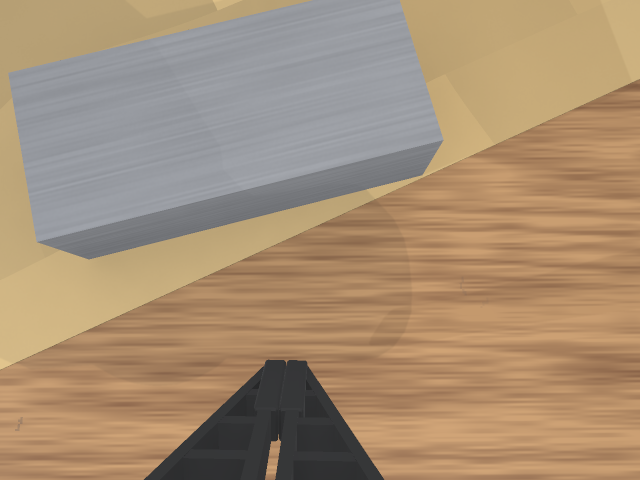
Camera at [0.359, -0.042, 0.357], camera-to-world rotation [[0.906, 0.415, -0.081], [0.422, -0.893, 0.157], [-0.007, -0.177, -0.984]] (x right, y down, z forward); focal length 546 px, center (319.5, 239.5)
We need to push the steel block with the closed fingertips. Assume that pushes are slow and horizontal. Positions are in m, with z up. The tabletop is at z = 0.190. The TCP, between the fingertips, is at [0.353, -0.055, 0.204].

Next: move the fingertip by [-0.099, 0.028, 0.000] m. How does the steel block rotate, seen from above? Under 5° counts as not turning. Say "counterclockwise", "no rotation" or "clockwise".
clockwise
